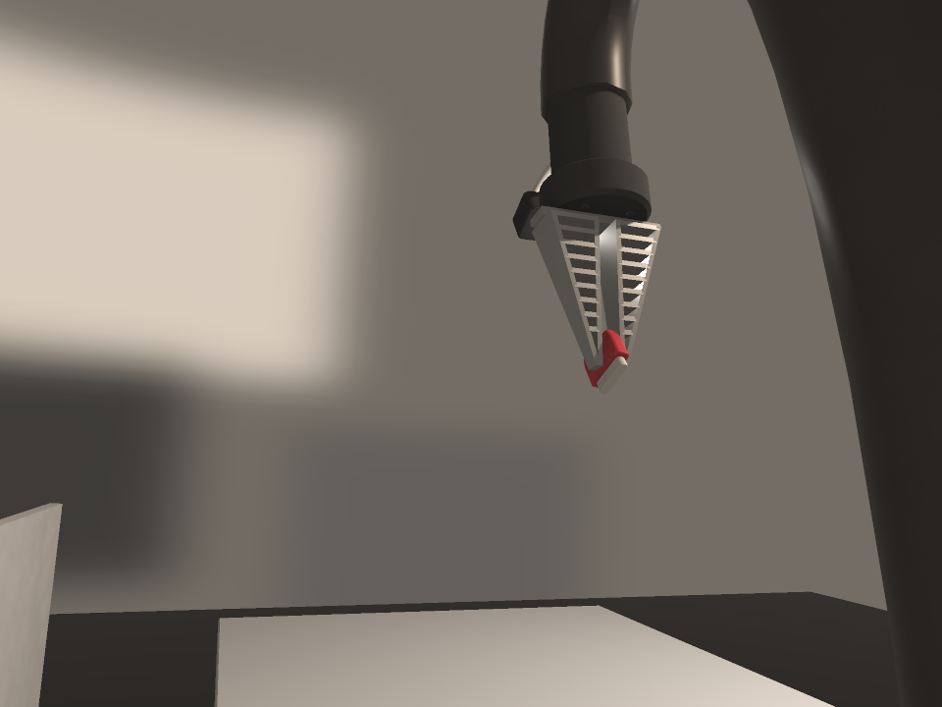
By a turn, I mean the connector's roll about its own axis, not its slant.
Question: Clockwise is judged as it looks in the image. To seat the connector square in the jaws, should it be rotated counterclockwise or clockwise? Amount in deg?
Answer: Counterclockwise, 11°
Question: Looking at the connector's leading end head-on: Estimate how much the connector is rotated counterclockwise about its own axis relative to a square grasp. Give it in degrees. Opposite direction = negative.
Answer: -11
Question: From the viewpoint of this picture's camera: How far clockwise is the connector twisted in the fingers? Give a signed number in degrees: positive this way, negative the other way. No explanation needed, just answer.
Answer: 11
